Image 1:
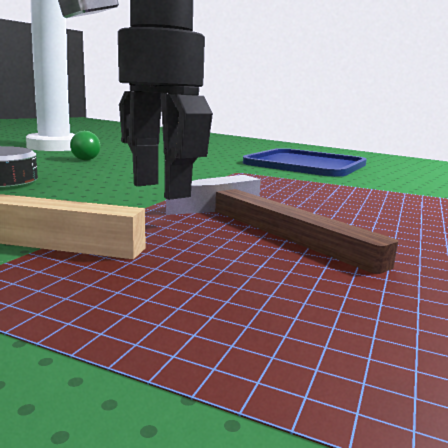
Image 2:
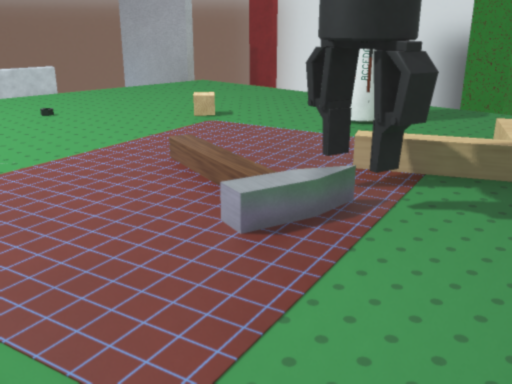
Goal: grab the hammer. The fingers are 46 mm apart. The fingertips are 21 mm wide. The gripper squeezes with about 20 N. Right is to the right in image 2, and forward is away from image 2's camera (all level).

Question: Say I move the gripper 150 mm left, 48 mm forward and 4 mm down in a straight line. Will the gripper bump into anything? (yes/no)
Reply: yes
